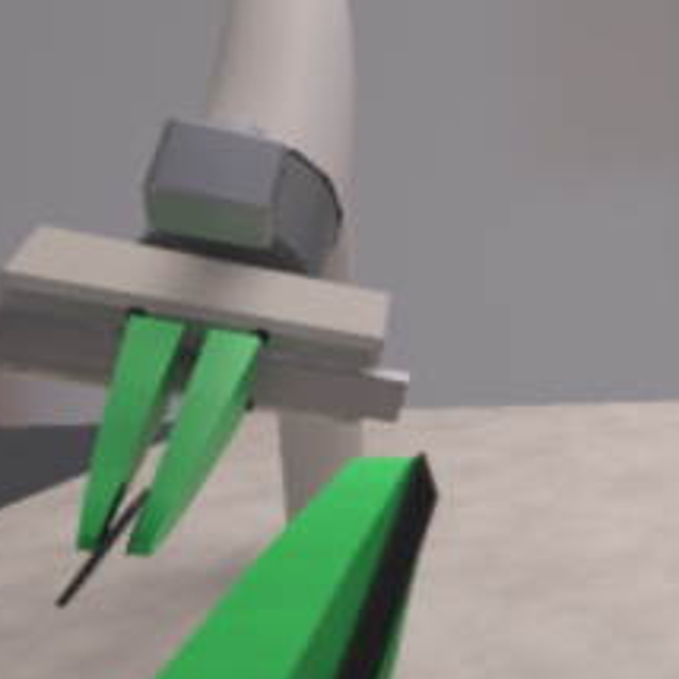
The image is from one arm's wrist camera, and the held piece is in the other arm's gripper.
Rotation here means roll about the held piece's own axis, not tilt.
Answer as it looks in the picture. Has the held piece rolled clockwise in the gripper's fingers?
yes

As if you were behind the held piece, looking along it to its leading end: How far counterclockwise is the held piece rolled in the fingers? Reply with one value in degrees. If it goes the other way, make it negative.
21.5

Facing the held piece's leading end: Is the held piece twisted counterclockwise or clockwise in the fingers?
clockwise
